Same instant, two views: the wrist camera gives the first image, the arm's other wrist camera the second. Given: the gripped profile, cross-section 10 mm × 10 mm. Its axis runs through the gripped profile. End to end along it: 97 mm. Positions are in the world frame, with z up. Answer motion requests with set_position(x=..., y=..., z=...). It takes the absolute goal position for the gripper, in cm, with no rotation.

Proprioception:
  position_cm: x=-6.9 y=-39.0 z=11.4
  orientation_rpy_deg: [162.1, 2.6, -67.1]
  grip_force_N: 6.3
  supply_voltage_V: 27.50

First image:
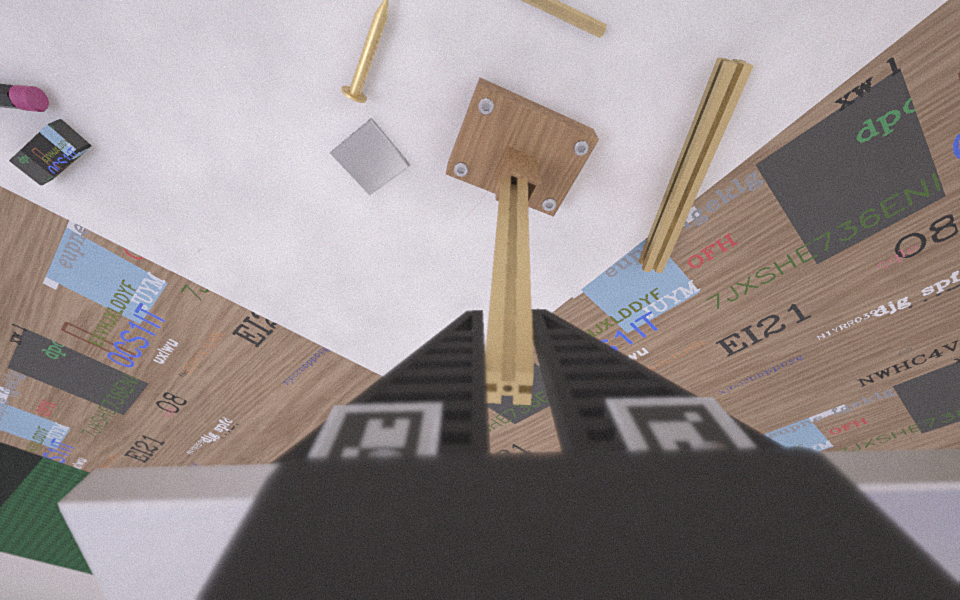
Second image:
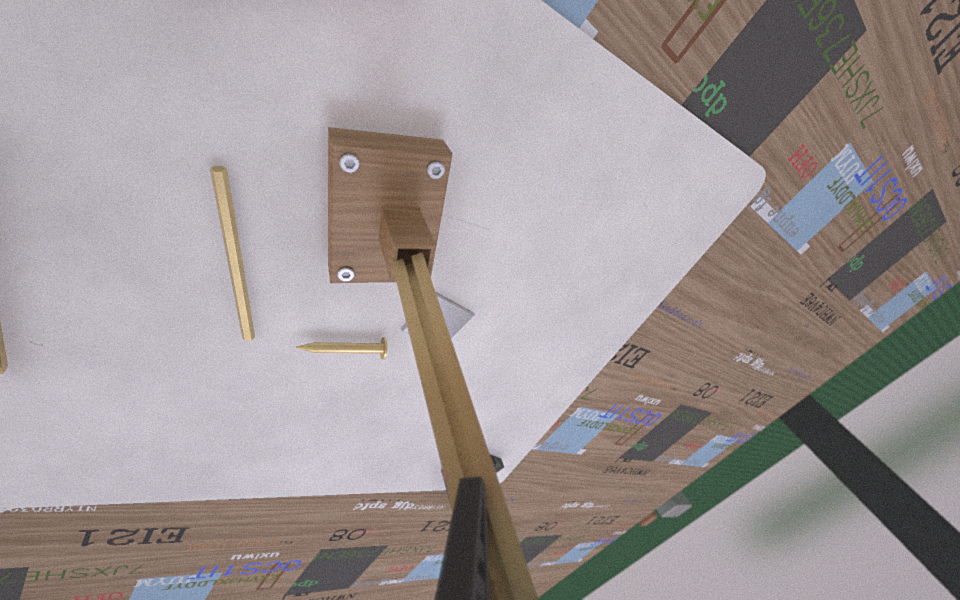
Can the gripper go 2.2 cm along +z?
set_position(x=-6.9, y=-39.0, z=13.6)
